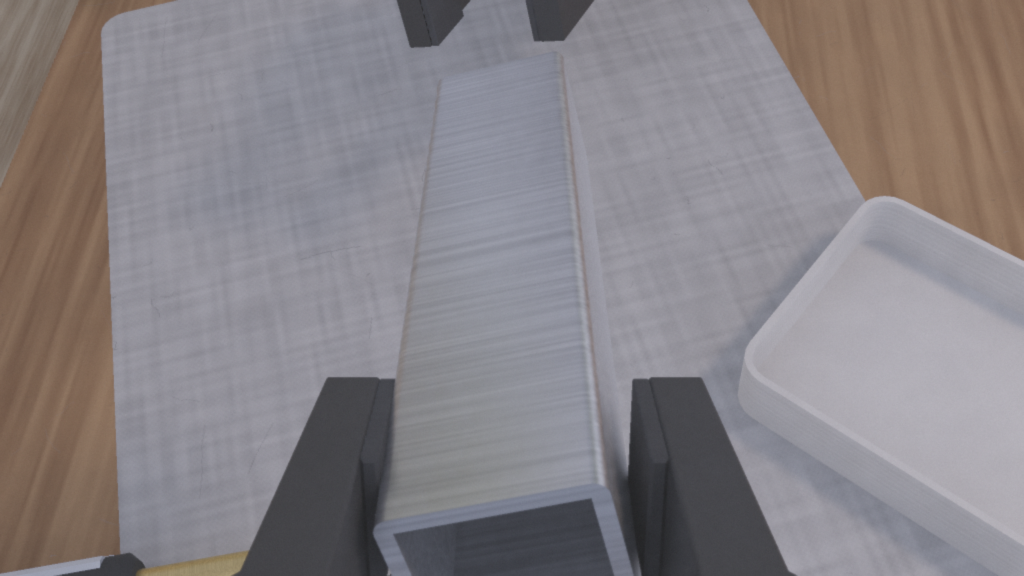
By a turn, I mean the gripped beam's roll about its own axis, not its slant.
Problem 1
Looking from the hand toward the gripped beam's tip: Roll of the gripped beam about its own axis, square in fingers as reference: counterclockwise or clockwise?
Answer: counterclockwise
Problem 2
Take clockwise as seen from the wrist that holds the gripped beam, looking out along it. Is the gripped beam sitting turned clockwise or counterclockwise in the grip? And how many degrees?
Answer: 14° counterclockwise
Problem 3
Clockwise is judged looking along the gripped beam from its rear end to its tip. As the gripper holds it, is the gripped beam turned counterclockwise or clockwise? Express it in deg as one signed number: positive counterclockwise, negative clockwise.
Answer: +14
